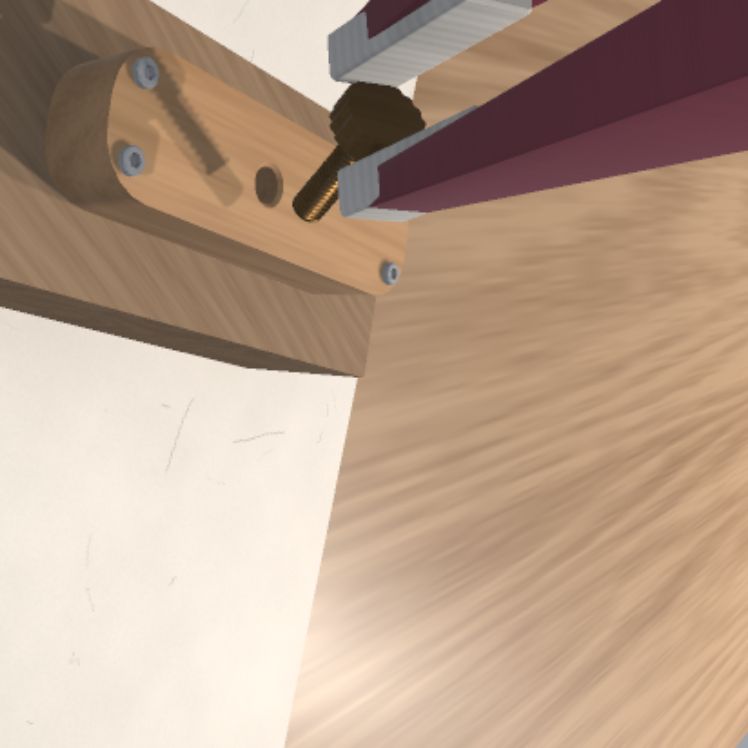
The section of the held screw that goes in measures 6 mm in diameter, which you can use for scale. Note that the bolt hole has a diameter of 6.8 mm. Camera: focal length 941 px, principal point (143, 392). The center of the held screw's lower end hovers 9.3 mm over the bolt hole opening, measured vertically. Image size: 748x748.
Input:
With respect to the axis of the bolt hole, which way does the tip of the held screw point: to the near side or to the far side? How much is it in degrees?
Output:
Far side, 14°

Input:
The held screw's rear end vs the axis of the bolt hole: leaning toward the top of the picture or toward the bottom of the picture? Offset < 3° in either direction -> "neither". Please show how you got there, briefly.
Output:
Tip at (306, 209)
20 mm back along its center line: (372, 131)
If it were straight, that would be at (410, 202)
The difference has a component of 73.6 px toward the top of the picture
At about 6.57 px/mm, that's 73.6 / 6.57 = 11.2 mm
Its rear end leans asin(11.2 / 20) = 34° that way, so its tip points toward the bottom of the picture
Answer: Up

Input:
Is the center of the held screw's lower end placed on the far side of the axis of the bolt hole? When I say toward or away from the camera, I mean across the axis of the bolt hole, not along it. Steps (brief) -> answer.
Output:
Tip at (306, 209), bolt hole at (269, 184)
Gap along the axis ≈ 9.3 mm
Pushed straight in, it lands at (263, 212)
Its miss has a component of 7.1 px to the near side
Scale that way ≈ 3.5 px/mm
Offset = 7.1 / 3.5 = 2.0 mm
Answer: No

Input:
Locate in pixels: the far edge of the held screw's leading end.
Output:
(318, 206)

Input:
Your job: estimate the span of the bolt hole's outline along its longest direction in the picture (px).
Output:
38 px

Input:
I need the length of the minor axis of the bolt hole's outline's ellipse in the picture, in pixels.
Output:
23 px

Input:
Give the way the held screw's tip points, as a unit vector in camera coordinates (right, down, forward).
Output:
[-0.37, 0.44, 0.82]

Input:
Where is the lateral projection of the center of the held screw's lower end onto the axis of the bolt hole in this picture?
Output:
(312, 180)
